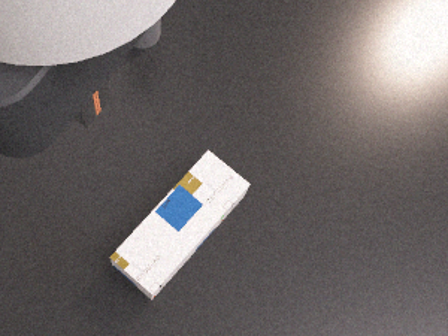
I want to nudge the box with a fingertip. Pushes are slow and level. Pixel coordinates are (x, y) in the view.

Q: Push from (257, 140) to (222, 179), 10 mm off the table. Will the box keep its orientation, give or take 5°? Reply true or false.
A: true
